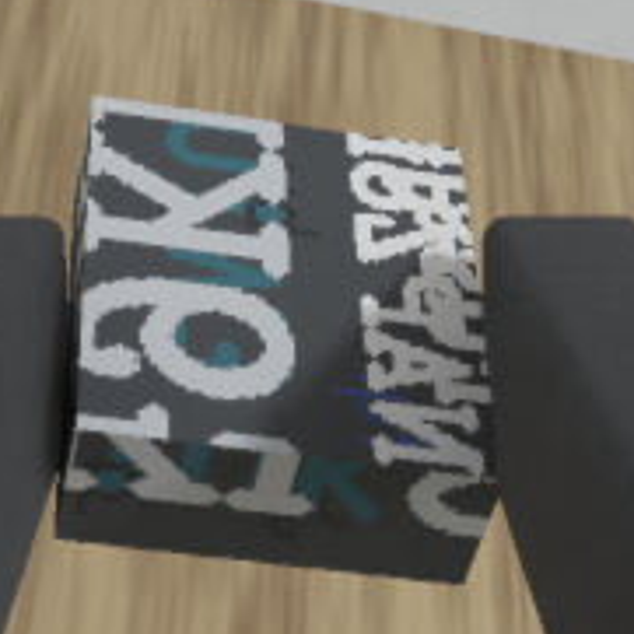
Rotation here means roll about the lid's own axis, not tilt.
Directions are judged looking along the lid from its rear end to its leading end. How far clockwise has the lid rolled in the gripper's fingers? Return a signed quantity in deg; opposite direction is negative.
12
